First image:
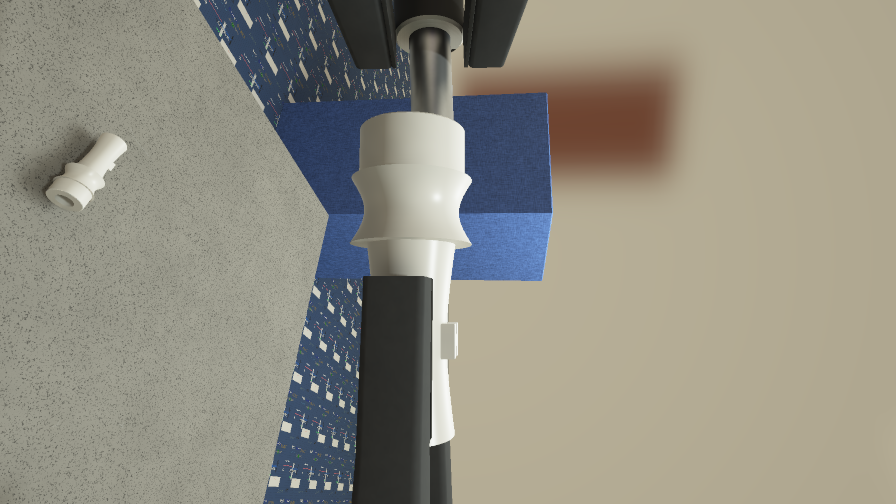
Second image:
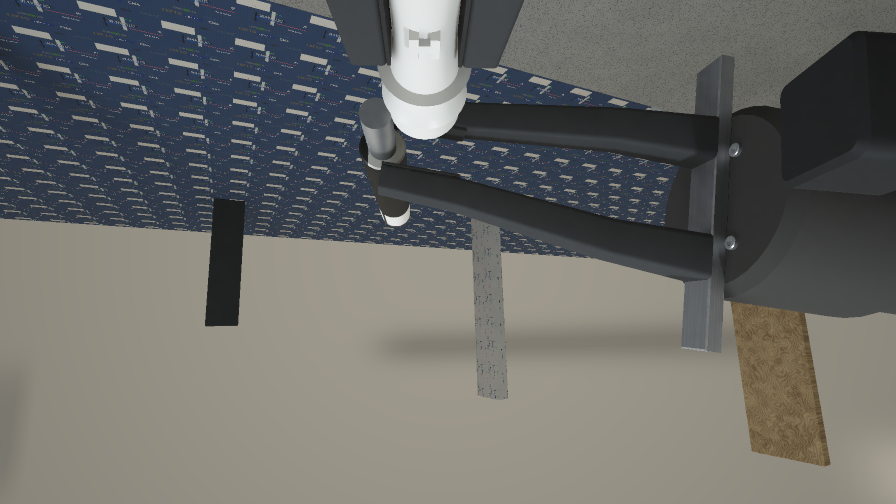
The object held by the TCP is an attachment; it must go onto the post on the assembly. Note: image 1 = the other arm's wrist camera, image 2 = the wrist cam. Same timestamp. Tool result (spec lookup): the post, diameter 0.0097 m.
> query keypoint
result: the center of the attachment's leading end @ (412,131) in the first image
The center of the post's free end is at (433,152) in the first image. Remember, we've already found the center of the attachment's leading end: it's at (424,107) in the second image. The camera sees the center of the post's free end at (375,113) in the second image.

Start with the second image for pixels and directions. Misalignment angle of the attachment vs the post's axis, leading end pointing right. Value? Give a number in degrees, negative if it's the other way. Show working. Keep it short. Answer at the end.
Leading end at (424,107)
30 mm back along its center line: (424,43)
If it were straight, that would be at (426,48)
The difference has a component of 1.5 px left
At about 4.38 px/mm, that's 1.5 / 4.38 = 0.3 mm
Its rear end leans asin(0.3 / 30) = 1° that way, so its leading end points right
Answer: 1
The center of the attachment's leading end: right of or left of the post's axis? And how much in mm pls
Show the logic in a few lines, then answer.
Leading end at (424,107), post at (375,113)
Gap along the axis ≈ 0.6 mm
Pushed straight on, it lands at (424,108)
Its miss has a component of 49.3 px right
Scale that way ≈ 3.42 px/mm
Offset = 49.3 / 3.42 = 14.4 mm
Answer: right, 14.4 mm
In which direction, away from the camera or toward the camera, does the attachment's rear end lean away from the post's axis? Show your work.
If it were straight, the attachment would be seen about 25° from end-on
It's seen about 28° from end-on
Its rear end leans 28 - 25 = 3° away from the camera, so its leading end points toward the camera
Answer: away
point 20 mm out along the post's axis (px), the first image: (436,239)
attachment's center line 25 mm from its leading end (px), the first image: (411,258)
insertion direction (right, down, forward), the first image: [-0.04, -0.99, 0.12]
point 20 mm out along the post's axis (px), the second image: (368,78)
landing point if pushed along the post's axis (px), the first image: (412,128)
